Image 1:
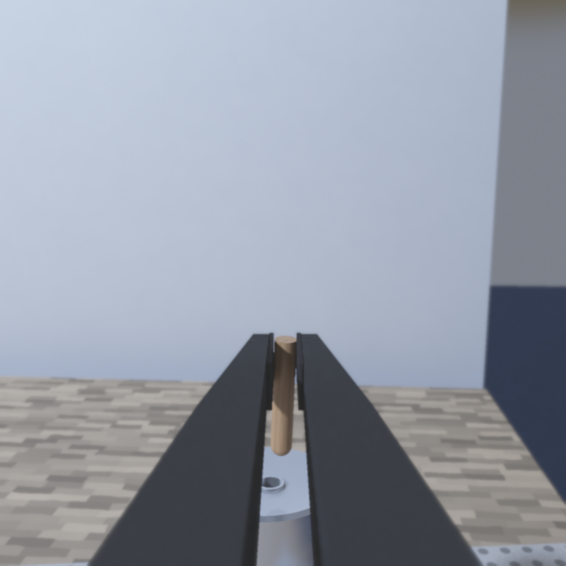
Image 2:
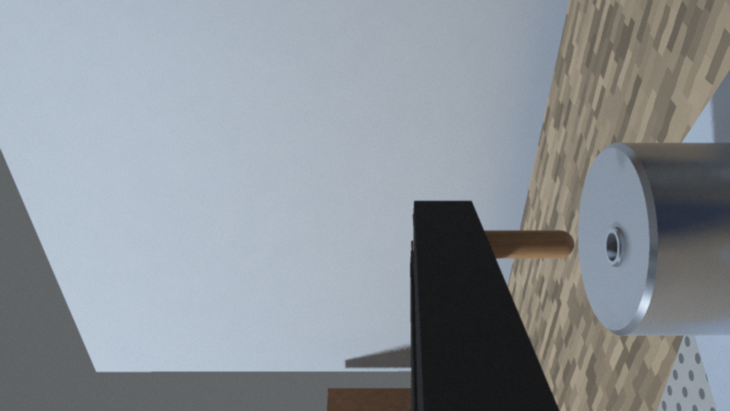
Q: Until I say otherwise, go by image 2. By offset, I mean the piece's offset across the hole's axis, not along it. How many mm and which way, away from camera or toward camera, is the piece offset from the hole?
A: 4.3 mm toward the camera.
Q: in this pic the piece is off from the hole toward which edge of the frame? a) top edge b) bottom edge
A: a
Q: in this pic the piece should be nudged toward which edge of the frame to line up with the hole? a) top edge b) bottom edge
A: b
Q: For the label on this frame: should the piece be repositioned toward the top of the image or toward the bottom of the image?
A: Bottom
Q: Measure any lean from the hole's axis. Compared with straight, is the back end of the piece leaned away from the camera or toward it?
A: Toward the camera
